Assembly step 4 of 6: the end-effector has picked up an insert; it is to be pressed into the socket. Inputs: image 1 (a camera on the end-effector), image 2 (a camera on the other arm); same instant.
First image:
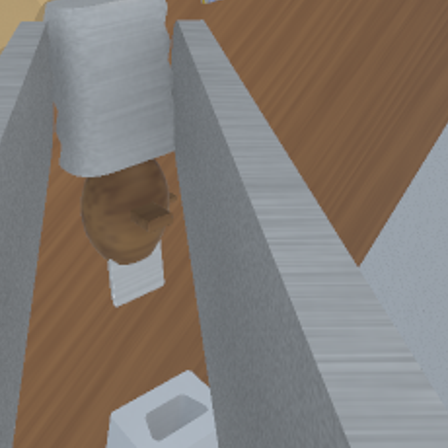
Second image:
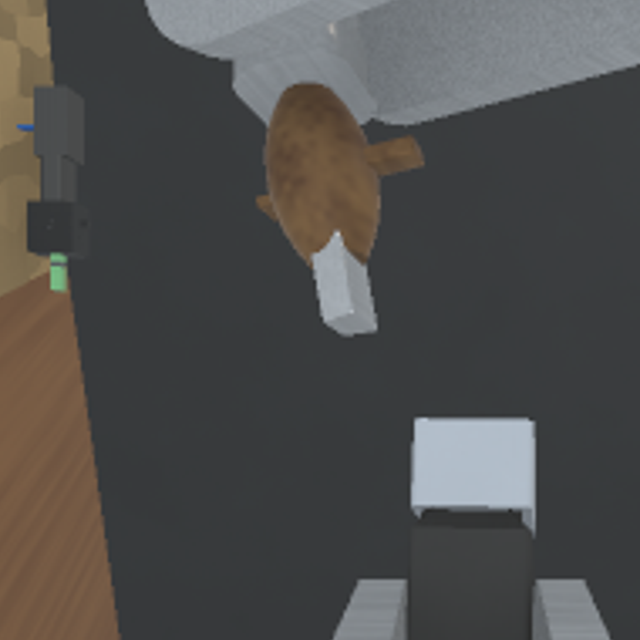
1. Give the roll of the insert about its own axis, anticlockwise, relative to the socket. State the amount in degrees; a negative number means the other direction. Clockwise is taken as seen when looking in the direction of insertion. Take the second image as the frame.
-7
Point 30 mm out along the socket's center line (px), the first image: (208, 198)
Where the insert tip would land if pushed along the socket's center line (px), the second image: (343, 442)

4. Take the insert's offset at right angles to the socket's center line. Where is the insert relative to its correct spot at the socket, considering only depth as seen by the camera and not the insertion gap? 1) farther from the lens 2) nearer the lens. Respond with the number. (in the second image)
1

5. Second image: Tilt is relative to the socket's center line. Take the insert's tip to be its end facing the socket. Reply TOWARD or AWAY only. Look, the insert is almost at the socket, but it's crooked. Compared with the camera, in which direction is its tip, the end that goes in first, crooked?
AWAY

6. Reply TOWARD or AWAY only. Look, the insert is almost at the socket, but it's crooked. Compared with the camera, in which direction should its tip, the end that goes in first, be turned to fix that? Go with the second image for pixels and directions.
TOWARD
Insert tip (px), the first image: (135, 291)
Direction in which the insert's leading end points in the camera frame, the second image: [0.19, 0.98, -0.11]
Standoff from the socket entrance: 9.8 mm
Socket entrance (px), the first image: (173, 414)
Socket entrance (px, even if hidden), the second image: (478, 441)
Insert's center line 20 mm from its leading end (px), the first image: (120, 149)
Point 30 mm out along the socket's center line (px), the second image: (489, 90)
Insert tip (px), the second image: (349, 325)
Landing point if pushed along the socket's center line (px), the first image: (126, 353)
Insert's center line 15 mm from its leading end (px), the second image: (318, 150)

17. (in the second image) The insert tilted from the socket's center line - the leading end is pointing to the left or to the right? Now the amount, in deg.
Right, 13 degrees

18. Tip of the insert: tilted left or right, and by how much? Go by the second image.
Right by 13°

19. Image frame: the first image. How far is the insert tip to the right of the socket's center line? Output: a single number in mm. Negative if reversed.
-7.2

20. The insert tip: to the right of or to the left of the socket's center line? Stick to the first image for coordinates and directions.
Left
